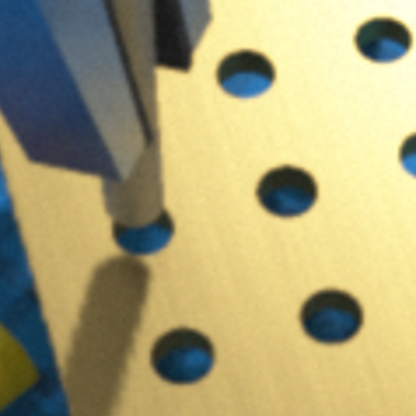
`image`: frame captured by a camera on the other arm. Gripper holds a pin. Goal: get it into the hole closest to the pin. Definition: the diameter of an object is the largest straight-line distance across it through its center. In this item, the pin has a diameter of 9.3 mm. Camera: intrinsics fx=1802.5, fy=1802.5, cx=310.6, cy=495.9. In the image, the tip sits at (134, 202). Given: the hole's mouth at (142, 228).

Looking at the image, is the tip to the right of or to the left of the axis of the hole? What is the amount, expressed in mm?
Left, 1 mm
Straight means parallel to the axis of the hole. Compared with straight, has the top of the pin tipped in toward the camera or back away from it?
It has tipped 3 degrees in toward the camera.
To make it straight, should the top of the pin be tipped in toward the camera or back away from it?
It should be tipped 3 degrees back away from the camera.
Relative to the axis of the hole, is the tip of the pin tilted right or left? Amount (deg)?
Left, 2°
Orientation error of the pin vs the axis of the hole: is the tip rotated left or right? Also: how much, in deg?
Left, 2°
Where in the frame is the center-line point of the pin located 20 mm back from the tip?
(127, 131)
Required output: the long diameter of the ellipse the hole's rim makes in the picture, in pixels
64 px
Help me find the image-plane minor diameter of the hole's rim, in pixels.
54 px
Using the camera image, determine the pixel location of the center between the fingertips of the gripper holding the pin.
(125, 98)
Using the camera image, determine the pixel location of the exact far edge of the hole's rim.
(138, 201)
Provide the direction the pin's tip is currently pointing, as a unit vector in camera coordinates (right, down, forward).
[-0.04, 0.35, 0.94]
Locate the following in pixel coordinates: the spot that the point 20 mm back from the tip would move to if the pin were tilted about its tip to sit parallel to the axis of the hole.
(122, 124)
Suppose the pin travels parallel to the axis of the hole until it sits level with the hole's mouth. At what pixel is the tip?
(138, 227)
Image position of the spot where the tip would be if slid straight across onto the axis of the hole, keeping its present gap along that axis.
(139, 203)
